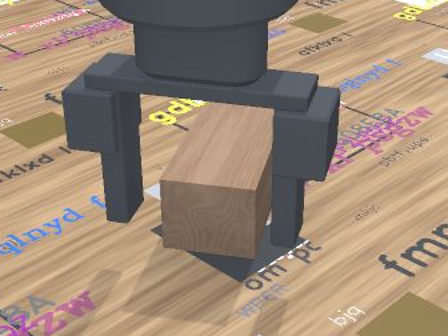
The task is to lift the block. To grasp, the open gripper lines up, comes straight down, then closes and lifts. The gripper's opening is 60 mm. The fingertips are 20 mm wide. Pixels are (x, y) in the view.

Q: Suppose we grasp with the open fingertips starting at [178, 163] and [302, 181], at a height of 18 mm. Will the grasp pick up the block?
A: Yes
